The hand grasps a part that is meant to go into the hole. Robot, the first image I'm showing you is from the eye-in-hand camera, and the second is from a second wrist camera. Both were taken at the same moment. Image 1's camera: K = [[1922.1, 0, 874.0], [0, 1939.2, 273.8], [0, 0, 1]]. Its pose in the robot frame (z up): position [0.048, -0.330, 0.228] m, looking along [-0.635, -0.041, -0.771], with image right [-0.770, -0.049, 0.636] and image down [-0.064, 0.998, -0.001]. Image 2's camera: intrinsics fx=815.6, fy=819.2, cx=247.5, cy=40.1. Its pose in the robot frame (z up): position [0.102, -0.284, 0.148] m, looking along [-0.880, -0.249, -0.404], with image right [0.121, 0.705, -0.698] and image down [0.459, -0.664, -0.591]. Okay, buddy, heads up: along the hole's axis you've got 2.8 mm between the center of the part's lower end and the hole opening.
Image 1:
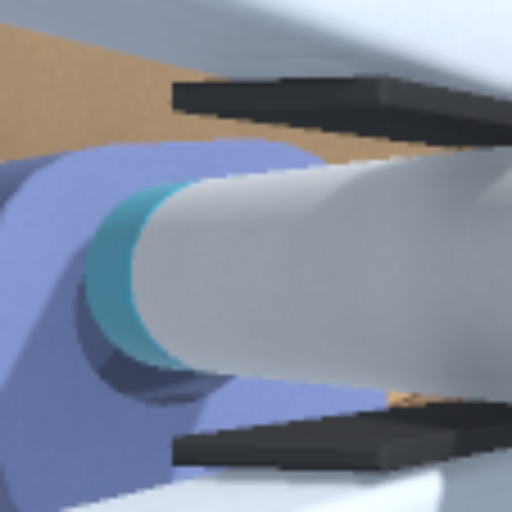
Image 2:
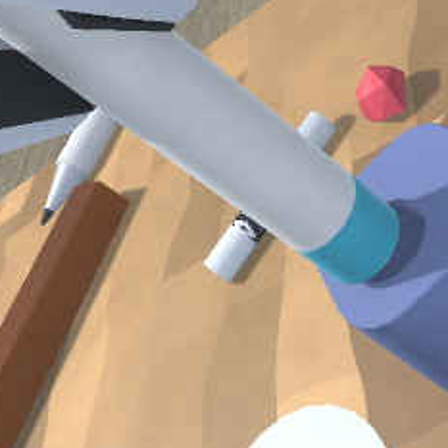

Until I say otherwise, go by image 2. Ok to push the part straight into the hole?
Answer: No. Shift the part 3 mm toward the top of the picture and 1 mm nearer to the camera. Then guide it straight in.
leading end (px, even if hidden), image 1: [176, 275]
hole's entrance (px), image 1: [170, 312]
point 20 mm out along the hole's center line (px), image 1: [249, 315]
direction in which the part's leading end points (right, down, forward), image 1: [-0.63, 0.00, 0.77]
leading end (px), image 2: [366, 245]
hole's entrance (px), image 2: [387, 239]
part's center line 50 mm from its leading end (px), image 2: [178, 101]
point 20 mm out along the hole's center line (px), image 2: [320, 185]
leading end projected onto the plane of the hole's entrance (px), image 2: [375, 252]
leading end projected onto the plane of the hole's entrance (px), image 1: [165, 275]

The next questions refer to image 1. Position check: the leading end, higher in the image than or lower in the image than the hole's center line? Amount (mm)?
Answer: higher, 3 mm

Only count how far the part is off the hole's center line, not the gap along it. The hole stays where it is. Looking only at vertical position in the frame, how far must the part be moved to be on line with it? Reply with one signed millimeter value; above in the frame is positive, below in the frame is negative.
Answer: -3 mm
